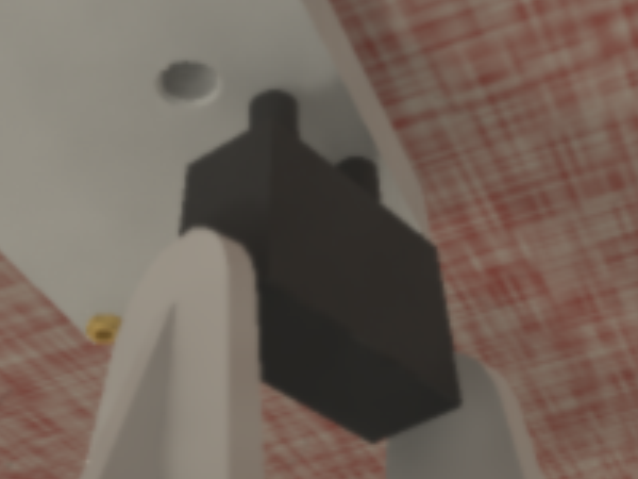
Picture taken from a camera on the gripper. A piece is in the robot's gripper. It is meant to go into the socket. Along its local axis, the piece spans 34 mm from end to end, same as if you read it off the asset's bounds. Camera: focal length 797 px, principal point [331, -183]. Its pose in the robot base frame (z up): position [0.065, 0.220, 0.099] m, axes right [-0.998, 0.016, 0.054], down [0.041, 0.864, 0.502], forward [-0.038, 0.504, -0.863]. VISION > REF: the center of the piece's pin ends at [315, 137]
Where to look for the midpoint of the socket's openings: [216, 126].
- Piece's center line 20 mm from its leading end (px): [320, 260]
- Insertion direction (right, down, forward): [-0.05, -0.50, 0.86]
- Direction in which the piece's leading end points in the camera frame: [-0.05, -0.50, 0.86]
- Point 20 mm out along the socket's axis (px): [206, 249]
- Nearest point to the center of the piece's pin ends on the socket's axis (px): [216, 132]
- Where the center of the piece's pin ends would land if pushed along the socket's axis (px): [315, 131]

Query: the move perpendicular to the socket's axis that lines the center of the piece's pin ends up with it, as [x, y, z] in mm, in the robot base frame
[15.6, -2.5, 0.0]

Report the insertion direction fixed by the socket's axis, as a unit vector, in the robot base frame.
[0.00, 0.00, -1.00]

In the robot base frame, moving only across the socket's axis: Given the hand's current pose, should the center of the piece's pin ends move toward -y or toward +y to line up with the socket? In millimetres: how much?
-y, 2 mm

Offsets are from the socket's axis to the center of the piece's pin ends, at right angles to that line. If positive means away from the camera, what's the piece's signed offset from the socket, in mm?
+1 mm

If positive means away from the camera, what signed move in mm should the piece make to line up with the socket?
-1 mm

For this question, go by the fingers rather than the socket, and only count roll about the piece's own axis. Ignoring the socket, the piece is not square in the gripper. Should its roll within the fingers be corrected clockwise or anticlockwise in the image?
Anticlockwise

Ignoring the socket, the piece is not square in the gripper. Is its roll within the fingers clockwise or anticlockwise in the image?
Clockwise

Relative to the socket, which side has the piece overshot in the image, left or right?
Right

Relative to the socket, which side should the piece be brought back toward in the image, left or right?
Left

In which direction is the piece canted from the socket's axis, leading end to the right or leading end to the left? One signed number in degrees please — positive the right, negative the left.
0

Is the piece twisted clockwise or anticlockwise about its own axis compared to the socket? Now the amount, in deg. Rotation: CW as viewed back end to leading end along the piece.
Anticlockwise, 18°

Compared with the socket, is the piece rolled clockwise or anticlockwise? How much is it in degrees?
Anticlockwise, 18°
